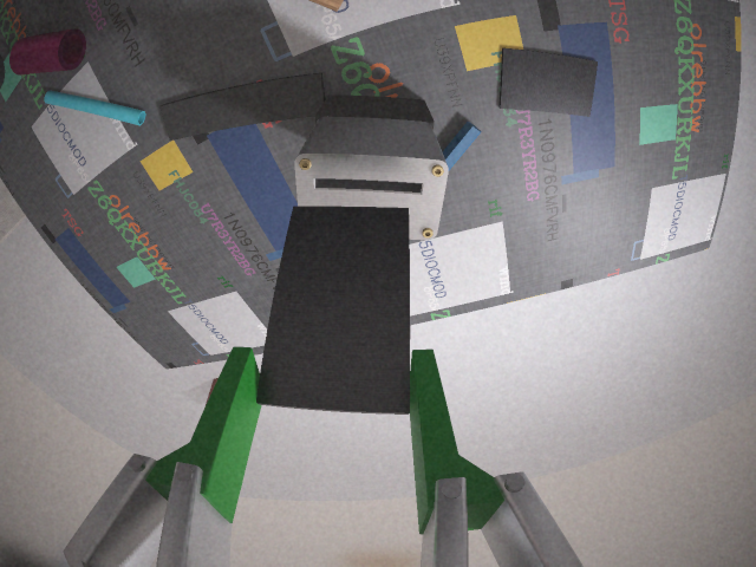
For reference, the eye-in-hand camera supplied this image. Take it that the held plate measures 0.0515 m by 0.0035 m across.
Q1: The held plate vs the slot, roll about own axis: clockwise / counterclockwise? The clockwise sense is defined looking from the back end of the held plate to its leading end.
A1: counterclockwise
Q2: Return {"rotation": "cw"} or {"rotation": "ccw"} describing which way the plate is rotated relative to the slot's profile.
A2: {"rotation": "ccw"}
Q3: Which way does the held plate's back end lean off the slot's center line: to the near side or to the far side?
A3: far side
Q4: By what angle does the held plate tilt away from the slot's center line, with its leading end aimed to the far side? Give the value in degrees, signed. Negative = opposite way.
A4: -17
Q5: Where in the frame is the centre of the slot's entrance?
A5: (368, 185)
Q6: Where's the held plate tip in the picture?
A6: (350, 208)
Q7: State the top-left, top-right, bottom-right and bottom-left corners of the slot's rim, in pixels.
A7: (314, 179), (422, 184), (420, 193), (315, 188)
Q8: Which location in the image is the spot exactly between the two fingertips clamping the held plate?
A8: (332, 373)
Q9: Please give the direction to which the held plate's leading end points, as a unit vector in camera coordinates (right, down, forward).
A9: [0.04, -0.87, 0.50]
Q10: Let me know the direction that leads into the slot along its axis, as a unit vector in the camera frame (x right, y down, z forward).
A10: [0.01, -0.68, 0.73]
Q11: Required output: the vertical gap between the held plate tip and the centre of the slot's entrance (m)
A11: 0.023 m
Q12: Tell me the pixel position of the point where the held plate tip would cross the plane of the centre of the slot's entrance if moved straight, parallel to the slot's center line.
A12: (353, 185)
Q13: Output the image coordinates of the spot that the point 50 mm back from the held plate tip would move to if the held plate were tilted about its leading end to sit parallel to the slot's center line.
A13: (339, 286)
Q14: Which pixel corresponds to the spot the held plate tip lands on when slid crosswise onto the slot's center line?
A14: (366, 209)
